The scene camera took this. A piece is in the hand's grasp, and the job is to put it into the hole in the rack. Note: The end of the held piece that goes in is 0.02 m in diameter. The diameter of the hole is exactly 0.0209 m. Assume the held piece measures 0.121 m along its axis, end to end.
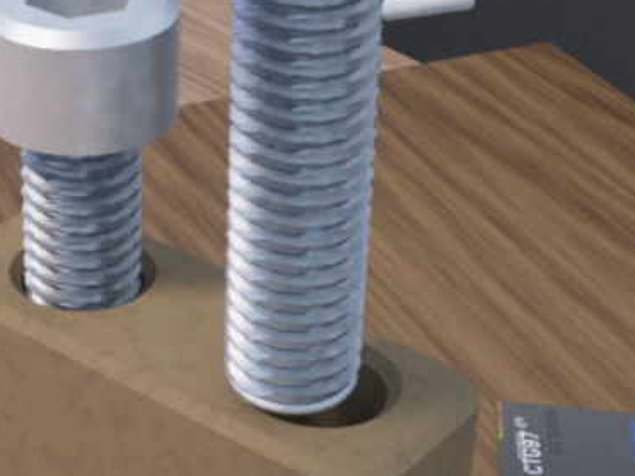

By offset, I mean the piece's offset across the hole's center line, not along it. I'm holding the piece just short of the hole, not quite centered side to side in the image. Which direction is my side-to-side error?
Leftward.

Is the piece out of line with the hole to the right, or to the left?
left

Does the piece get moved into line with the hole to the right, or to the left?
right

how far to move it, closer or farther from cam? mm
farther, 4 mm

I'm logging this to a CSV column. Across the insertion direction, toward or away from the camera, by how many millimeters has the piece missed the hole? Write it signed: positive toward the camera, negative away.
4

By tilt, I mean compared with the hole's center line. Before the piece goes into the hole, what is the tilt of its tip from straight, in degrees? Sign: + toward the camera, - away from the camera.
-5°
